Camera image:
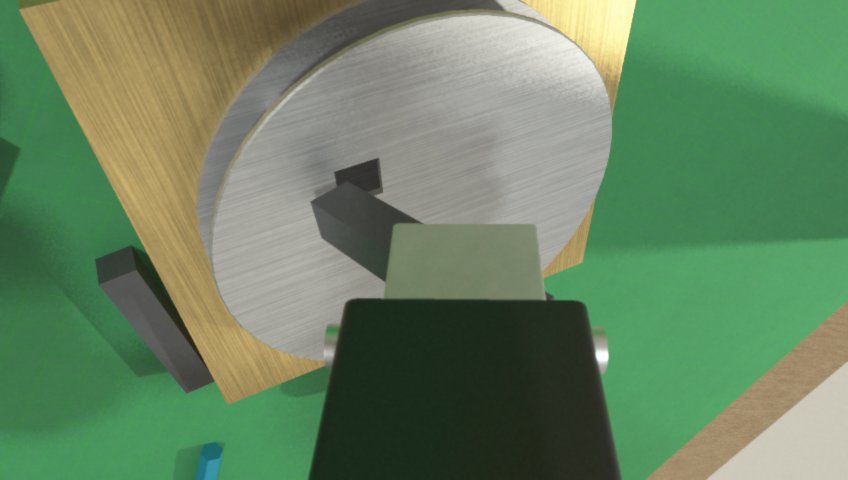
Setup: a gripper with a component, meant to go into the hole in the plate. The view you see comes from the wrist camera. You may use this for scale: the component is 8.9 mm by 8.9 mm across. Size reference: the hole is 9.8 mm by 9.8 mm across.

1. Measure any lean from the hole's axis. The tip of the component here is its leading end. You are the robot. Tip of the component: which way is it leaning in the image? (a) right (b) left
b
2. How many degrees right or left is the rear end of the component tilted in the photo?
19° right.
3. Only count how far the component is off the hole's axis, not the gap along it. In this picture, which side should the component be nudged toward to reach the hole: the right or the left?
It should be nudged toward the right.
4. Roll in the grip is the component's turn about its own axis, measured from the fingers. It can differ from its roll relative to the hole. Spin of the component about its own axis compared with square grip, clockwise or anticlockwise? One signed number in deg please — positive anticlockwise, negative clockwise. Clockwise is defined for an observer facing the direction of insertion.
-2
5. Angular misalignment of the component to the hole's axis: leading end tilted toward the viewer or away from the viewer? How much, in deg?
away, 8 deg
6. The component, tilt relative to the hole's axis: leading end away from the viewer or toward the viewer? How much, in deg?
away, 8 deg
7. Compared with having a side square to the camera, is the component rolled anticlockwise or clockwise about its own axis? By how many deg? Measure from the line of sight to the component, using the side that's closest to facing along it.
clockwise, 35 deg
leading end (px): (334, 209)
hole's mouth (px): (359, 182)
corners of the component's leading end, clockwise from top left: (310, 201), (347, 181), (356, 217), (321, 238)
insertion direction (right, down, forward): [-0.42, -0.65, 0.64]
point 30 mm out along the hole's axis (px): (419, 282)
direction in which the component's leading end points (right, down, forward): [-0.64, -0.37, 0.67]
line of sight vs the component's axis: 40 deg
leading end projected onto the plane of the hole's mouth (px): (325, 193)
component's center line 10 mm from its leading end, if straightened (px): (351, 242)
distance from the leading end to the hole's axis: 7.4 mm
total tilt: 21 deg
